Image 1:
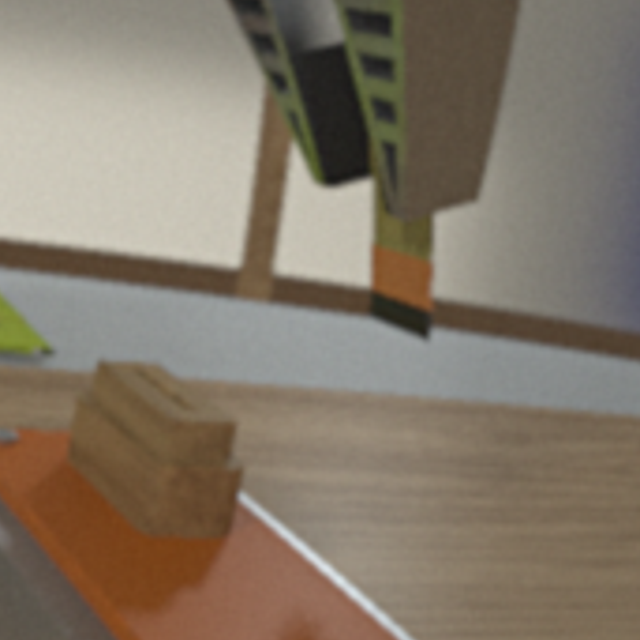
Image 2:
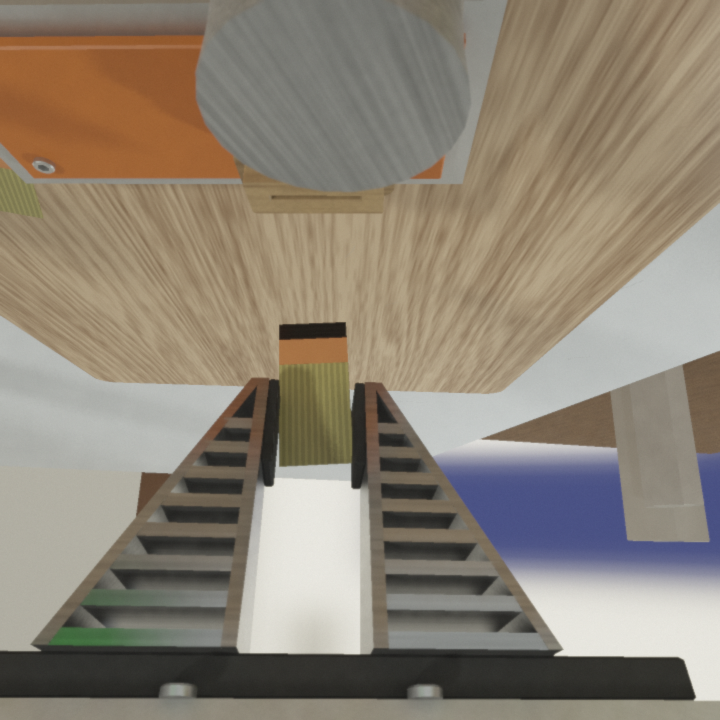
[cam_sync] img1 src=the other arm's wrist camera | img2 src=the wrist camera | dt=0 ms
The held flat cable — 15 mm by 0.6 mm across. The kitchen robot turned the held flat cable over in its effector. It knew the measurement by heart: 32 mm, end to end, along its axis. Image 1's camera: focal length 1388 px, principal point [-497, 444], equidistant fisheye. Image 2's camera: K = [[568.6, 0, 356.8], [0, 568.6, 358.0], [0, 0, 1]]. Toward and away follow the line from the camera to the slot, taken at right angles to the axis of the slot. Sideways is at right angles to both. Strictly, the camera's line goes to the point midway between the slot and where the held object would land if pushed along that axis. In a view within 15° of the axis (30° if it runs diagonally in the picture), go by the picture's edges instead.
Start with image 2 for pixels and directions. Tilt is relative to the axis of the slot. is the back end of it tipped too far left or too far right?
right
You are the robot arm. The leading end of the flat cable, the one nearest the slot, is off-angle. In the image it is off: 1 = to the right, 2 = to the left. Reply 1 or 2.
2
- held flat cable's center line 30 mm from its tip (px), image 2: [316, 453]
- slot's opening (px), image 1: [164, 389]
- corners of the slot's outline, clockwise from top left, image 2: [270, 196], [360, 196], [360, 200], [271, 200]
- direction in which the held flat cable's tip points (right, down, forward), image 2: [-0.06, -0.90, 0.43]
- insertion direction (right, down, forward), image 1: [-0.03, 0.94, 0.35]
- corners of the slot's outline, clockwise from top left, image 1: [134, 370], [143, 370], [196, 410], [187, 409]
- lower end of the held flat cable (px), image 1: [399, 329]
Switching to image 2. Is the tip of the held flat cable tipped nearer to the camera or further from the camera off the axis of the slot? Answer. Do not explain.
further
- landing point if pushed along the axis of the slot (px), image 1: [383, 408]
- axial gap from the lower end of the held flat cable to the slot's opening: 10.8 mm
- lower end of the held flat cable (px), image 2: [312, 323]
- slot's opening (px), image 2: [315, 198]
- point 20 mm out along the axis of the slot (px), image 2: [310, 304]
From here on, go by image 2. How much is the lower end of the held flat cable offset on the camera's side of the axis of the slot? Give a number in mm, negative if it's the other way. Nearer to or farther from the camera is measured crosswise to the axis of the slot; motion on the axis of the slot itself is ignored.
-33.3
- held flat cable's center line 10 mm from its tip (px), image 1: [401, 252]
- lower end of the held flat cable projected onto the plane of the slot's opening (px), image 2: [314, 280]
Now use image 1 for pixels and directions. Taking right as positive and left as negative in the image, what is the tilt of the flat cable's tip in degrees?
9°
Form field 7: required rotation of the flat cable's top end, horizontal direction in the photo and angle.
Right, 9°
